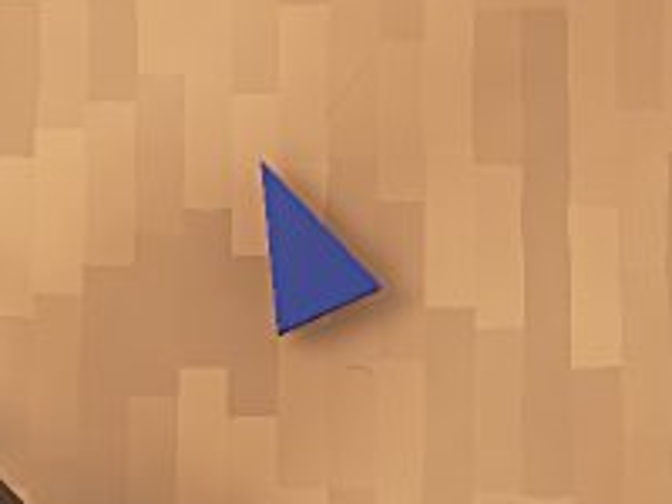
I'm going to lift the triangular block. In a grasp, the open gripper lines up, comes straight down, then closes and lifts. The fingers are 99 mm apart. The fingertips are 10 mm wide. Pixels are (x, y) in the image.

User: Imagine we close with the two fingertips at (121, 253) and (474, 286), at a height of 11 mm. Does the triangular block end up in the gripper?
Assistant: Yes
